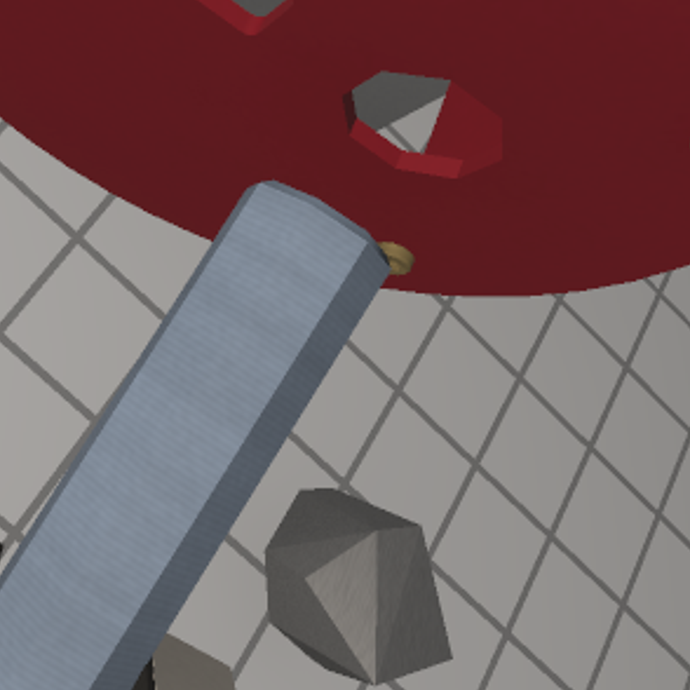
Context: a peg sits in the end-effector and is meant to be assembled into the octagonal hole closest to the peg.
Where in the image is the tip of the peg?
(322, 219)

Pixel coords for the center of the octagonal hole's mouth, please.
(420, 127)

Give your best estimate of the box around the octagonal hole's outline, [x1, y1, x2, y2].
[343, 72, 501, 177]

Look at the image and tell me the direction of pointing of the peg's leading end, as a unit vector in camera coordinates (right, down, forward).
[0.54, -0.84, 0.08]

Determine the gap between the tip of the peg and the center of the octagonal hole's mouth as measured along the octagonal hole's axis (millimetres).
11

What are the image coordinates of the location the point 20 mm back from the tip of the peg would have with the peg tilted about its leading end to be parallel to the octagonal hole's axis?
(233, 440)

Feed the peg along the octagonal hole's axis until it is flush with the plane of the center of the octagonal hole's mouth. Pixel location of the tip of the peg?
(365, 112)

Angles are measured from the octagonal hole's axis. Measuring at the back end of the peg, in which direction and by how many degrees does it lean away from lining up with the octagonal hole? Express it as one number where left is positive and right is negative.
+10°

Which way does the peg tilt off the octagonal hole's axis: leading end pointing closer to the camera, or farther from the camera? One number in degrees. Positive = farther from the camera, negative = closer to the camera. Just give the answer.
-17

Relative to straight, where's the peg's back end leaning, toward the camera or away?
It's leaning away from the camera.

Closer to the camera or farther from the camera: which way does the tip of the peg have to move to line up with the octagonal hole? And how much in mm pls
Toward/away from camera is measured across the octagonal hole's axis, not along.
0 mm

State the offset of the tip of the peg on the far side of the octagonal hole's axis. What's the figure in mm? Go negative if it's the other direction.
0
